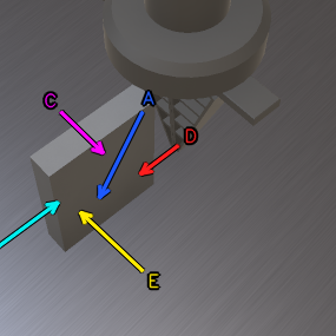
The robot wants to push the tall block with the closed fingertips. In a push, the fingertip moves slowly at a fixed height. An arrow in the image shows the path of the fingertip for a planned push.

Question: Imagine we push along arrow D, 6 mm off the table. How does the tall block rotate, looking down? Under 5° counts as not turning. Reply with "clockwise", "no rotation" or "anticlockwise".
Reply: no rotation
